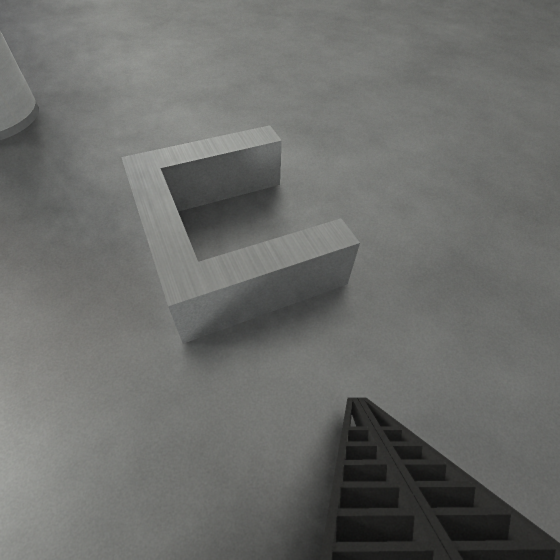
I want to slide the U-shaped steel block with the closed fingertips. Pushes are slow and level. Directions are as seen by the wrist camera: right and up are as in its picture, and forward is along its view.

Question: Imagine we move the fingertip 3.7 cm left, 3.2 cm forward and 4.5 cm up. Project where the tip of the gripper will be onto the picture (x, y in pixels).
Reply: (254, 274)

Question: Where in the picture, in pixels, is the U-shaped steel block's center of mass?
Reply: (214, 224)

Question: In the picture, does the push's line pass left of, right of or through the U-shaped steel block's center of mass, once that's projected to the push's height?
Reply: Through it

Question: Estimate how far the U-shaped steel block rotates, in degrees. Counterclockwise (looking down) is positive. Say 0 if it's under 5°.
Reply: 0

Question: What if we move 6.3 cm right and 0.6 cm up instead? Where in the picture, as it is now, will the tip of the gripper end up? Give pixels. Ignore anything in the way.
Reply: (541, 386)
